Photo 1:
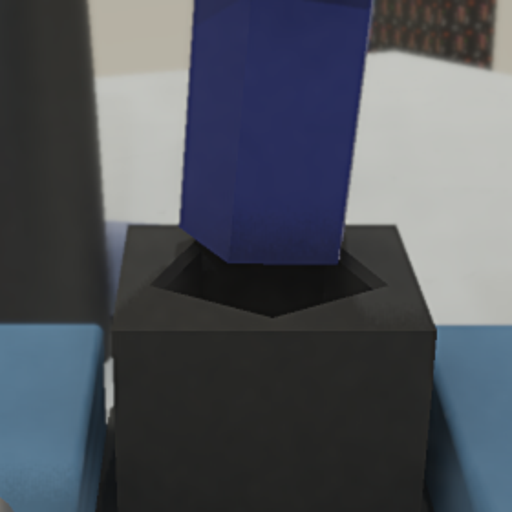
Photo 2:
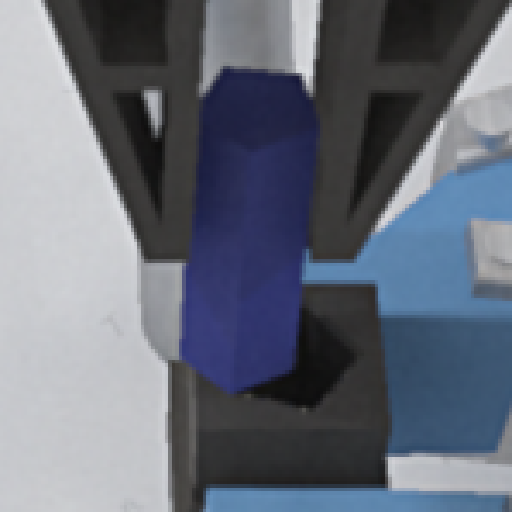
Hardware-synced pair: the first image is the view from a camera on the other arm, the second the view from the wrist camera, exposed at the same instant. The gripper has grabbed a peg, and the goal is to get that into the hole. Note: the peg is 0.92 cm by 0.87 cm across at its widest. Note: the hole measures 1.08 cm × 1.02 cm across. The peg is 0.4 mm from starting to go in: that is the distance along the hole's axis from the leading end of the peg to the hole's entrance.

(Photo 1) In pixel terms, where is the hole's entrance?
(267, 272)
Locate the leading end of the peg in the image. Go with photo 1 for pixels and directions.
(268, 237)
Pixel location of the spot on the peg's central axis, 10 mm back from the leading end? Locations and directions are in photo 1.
(287, 41)
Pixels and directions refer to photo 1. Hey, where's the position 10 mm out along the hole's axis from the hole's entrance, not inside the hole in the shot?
(272, 67)
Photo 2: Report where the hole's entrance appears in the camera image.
(288, 354)
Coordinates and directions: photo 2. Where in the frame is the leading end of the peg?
(237, 349)
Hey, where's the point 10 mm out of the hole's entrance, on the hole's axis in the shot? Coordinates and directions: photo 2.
(298, 271)
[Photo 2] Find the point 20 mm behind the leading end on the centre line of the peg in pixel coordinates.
(253, 159)
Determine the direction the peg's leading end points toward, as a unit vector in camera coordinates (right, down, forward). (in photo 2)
[-0.01, 0.58, 0.81]
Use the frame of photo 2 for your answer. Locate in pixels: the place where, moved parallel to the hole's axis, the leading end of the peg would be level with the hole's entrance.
(236, 352)
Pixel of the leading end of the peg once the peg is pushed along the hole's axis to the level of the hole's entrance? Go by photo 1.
(267, 244)
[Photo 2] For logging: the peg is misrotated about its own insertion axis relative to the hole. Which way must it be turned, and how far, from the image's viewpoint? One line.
counterclockwise 27 degrees
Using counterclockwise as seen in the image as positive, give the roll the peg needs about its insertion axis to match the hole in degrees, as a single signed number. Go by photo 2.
27
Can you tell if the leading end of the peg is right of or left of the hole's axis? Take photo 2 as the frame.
left
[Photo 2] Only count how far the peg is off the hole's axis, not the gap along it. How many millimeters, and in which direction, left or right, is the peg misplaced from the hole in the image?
4.2 mm, left
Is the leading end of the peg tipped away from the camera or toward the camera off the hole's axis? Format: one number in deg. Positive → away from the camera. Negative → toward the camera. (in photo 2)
-4
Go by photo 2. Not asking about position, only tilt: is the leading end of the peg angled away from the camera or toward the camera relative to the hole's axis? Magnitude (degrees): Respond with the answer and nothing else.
toward, 4°
